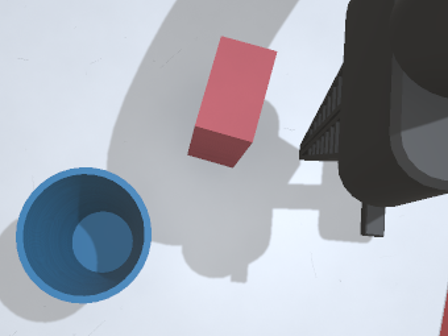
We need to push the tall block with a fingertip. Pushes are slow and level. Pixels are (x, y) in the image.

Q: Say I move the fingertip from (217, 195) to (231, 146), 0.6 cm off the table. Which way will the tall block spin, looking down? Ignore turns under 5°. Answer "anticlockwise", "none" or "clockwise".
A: anticlockwise

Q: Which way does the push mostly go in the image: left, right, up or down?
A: up
